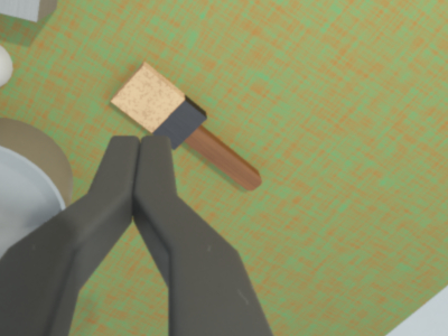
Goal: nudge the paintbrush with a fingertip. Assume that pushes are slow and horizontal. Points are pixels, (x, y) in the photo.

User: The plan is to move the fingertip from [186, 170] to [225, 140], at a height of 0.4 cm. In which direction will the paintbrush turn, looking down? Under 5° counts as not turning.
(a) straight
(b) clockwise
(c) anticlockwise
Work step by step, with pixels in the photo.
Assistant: In the photo, it goes mostly right.
The center of mass is at [185, 127].
The push's line passes below the center of mass.
Pushing right, below the center of mass, turns it counterclockwise.
Answer: c
